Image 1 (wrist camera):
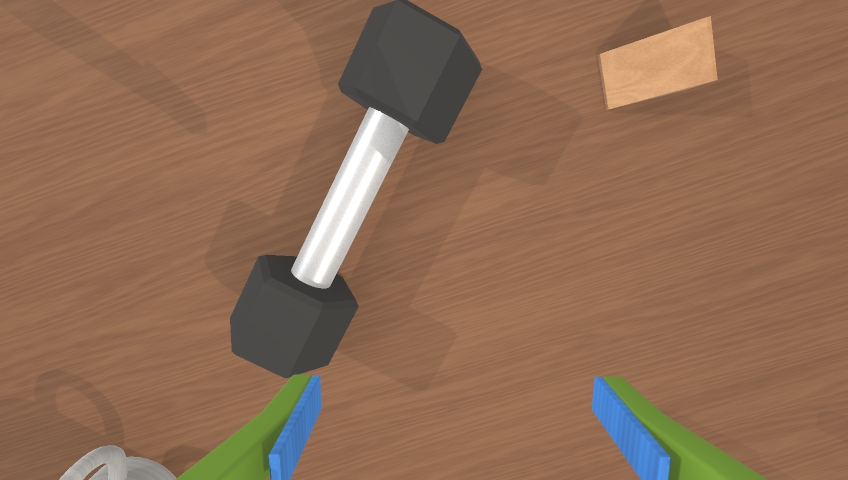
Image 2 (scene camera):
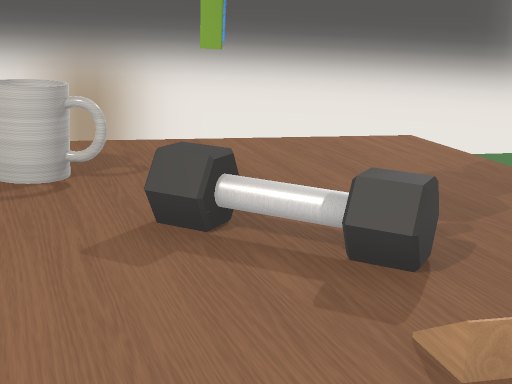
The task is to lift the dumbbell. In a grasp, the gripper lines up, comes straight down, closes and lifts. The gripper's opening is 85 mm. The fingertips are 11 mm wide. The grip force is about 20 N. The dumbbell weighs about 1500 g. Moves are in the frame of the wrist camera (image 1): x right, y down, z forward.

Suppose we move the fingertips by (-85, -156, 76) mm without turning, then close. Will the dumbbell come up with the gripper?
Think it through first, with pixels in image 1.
Open fingertips: (195, 28) and (361, 29)
Their height above the table: 31 mm
Way in: a finger hits the dumbbell at (374, 30).
Answer: No

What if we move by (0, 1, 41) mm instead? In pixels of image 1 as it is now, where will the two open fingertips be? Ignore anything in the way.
(347, 355) and (550, 356)

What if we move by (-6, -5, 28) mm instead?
(324, 351) and (544, 352)
